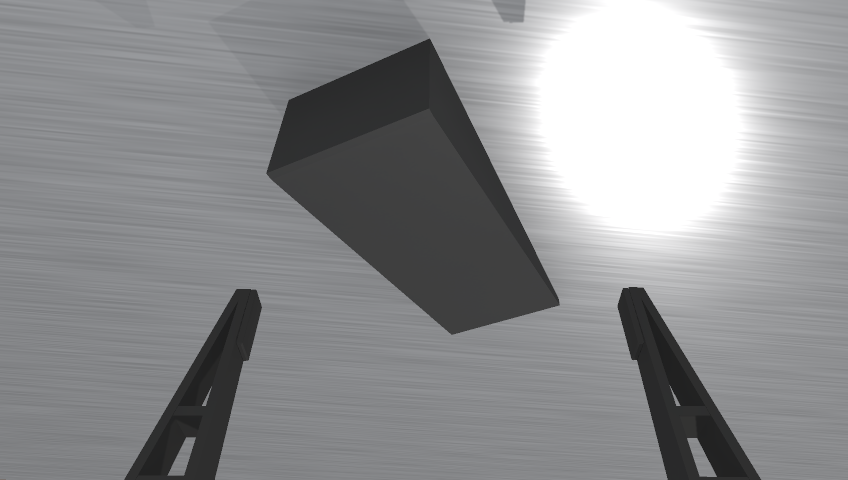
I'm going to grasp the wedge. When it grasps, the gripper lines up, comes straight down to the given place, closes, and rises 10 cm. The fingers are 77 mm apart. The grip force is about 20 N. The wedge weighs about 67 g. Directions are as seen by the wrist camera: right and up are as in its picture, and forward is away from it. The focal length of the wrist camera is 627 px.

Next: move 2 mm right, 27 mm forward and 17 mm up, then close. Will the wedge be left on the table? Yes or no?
Yes

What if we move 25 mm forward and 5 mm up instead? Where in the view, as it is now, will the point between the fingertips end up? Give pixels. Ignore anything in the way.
(436, 268)

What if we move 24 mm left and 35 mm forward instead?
(346, 285)

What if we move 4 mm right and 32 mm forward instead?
(452, 285)

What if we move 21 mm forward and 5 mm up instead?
(436, 270)

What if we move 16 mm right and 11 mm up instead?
(515, 247)

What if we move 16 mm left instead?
(363, 297)

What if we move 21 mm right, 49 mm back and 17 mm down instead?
(600, 456)
